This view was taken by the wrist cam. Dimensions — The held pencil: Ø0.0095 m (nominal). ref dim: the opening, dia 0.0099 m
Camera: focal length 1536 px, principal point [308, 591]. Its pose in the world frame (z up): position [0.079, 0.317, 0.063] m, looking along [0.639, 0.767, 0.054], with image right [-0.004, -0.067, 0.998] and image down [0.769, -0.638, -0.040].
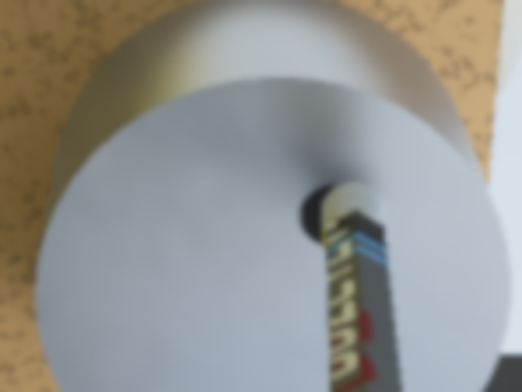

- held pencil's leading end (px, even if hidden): [353, 210]
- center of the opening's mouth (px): [331, 215]
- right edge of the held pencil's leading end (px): [377, 206]
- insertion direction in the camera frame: [-0.07, -0.62, 0.78]
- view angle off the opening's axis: 25°
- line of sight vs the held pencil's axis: 20°
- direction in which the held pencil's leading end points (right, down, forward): [0.00, -0.56, 0.83]
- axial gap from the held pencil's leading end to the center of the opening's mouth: 0.5 mm
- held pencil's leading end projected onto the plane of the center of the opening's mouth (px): [352, 209]
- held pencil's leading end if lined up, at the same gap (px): [332, 217]
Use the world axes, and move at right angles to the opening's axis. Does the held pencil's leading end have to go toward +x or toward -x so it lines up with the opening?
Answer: +x
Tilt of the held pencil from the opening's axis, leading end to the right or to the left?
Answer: right
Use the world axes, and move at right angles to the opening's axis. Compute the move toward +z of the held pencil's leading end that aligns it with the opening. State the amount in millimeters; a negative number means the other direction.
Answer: -3.1
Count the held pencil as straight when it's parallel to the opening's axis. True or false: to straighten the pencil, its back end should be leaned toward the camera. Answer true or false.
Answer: false
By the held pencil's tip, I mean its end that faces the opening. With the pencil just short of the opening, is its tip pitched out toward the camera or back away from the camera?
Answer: Back away from the camera
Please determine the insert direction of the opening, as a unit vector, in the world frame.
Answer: [0.02, 1.00, 0.00]
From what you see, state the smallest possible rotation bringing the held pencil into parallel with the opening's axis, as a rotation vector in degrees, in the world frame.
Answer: [-4, 0, 4]
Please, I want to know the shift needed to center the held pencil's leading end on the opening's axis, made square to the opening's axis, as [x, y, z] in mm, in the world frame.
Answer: [0.9, 0.0, -3.1]
